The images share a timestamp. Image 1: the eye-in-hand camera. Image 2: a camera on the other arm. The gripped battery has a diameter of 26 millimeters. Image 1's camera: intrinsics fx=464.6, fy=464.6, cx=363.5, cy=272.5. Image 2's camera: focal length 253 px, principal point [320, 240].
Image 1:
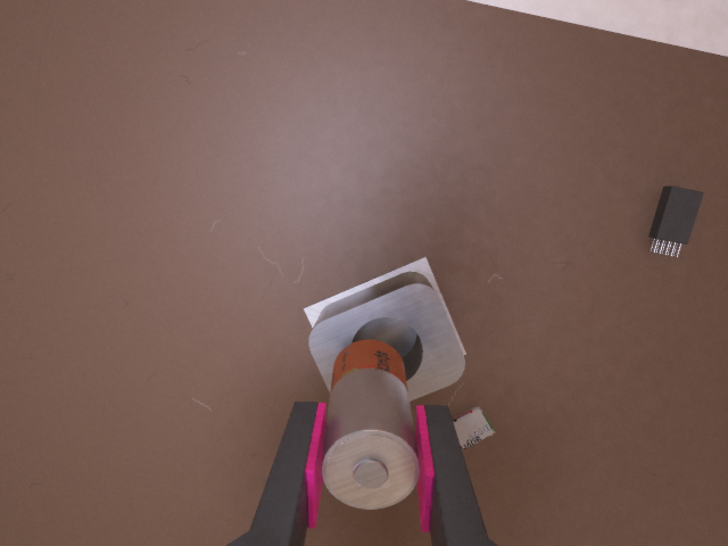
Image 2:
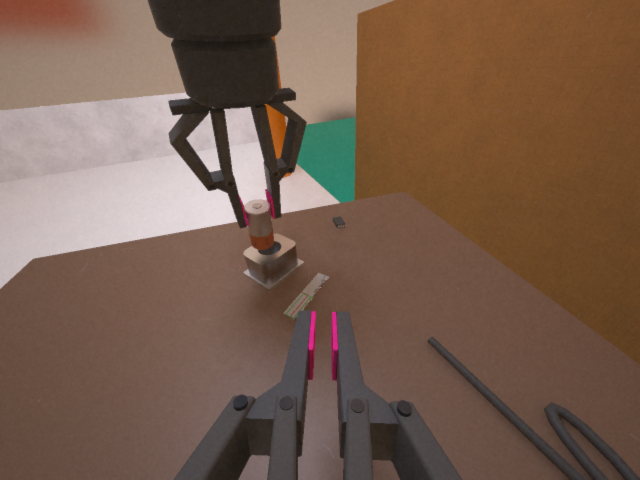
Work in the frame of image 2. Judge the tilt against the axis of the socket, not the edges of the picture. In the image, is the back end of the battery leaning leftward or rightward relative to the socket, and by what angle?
Rightward, 3°
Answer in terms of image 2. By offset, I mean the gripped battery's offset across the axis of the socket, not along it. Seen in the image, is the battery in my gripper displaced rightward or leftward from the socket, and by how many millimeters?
Leftward, 6.1 mm
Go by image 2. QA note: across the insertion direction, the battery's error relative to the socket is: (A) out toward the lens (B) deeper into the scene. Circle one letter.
A
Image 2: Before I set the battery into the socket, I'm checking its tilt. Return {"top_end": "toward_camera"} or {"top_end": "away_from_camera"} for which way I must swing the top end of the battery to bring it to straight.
{"top_end": "away_from_camera"}
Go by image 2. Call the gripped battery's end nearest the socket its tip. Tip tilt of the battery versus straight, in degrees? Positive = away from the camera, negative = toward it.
+10°
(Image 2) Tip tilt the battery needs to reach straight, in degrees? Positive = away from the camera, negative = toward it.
-10°
